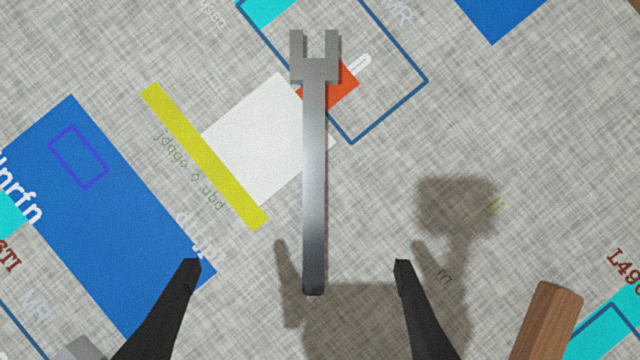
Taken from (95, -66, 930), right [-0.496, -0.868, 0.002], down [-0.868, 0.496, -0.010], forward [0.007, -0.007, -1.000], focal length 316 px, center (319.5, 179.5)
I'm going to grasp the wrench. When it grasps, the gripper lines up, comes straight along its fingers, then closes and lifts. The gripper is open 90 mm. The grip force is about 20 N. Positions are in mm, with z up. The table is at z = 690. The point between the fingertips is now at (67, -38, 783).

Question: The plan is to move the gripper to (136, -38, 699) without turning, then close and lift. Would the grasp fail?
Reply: Yes

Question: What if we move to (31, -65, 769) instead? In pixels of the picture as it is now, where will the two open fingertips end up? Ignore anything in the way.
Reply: (290, 291) and (467, 292)

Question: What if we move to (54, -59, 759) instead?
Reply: (261, 254) and (428, 255)
